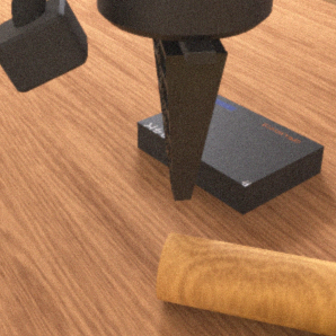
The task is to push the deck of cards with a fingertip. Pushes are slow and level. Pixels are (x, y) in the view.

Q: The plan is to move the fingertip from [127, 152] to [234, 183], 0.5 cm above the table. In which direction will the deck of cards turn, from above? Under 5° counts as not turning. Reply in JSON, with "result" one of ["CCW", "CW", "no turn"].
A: {"result": "CCW"}

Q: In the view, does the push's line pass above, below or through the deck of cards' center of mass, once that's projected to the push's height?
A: Below it

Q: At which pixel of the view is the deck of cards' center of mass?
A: [227, 146]

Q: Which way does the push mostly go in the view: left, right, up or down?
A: right
